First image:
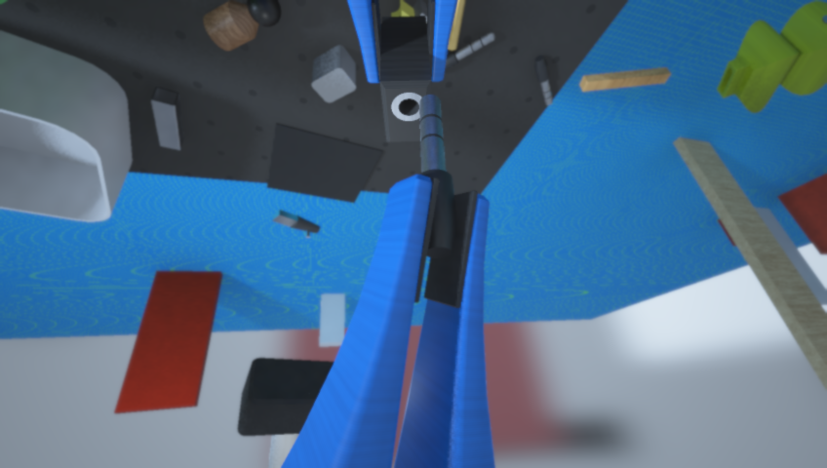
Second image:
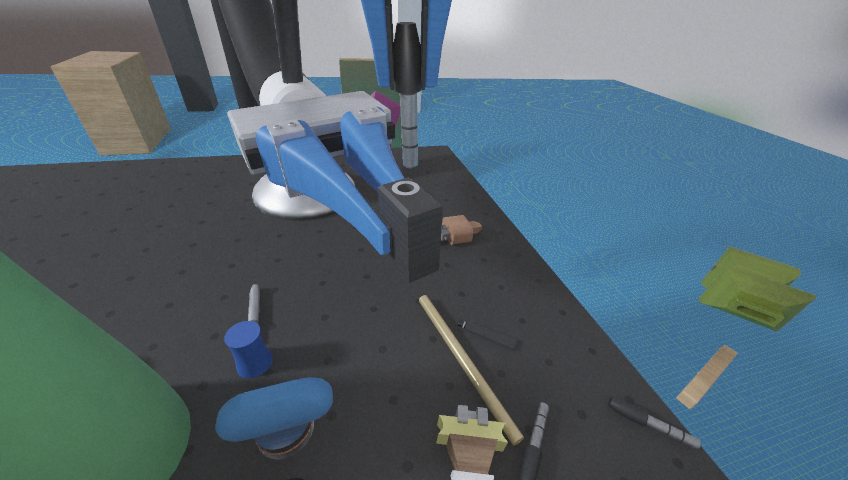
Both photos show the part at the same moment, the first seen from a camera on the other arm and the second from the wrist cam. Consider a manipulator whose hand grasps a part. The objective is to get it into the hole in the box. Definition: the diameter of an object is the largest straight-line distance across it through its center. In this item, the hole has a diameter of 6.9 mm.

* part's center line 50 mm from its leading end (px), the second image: x=406, y=24
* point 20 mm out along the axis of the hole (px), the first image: x=410, y=154
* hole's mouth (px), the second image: x=405, y=187
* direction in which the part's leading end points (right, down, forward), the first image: [-0.02, -0.88, 0.48]
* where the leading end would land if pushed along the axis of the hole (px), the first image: x=428, y=89

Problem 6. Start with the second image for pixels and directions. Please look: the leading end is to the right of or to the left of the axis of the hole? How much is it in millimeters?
right, 2 mm

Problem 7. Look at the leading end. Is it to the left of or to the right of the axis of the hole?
right

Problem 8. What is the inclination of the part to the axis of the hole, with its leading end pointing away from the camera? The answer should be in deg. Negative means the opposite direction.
0
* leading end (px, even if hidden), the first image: x=429, y=101
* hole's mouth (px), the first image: x=408, y=107
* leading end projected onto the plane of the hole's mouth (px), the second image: x=410, y=177
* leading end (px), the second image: x=410, y=165
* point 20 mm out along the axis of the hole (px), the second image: x=404, y=140

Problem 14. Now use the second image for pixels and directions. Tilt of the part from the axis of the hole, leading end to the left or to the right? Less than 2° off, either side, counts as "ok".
ok

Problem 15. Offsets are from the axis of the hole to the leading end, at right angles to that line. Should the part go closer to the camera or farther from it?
Closer
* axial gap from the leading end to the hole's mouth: 5 mm
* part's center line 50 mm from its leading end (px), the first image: x=438, y=251
